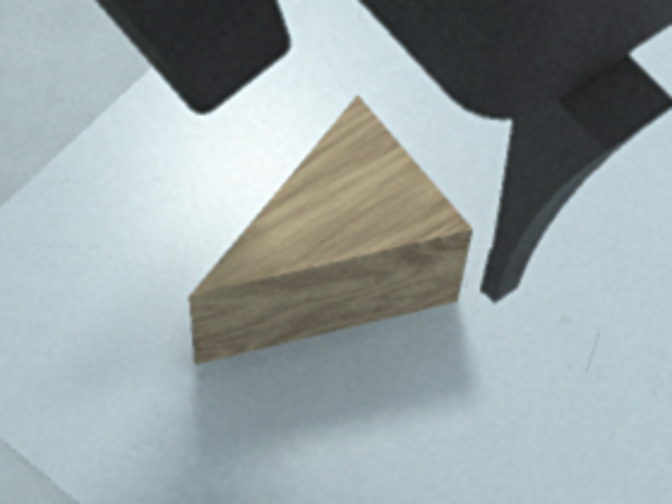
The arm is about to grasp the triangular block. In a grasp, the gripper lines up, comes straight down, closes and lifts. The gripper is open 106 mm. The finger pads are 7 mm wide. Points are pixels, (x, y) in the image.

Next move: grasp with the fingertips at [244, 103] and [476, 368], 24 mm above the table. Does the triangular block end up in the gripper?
Yes.
